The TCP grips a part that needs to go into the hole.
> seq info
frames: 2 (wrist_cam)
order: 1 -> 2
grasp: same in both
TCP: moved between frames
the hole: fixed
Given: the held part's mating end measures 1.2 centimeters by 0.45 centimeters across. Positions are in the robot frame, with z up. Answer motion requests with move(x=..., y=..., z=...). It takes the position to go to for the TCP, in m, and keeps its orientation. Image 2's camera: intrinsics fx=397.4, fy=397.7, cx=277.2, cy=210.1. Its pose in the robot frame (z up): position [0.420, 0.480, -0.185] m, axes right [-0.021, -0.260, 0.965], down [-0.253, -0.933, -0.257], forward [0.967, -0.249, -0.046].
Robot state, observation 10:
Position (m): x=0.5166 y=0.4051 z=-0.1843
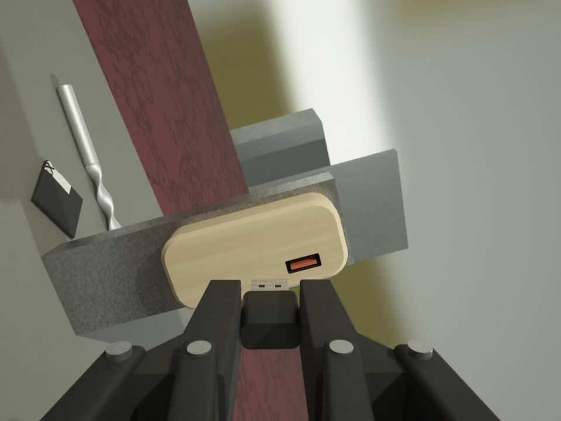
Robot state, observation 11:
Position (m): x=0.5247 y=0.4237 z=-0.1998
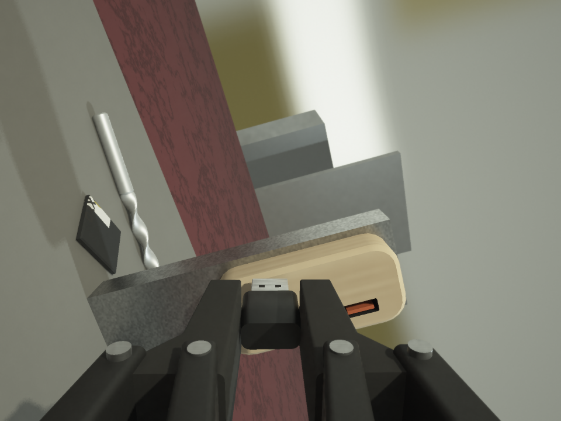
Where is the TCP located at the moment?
x=0.5247 y=0.4237 z=-0.1998
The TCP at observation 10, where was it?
x=0.5166 y=0.4051 z=-0.1843
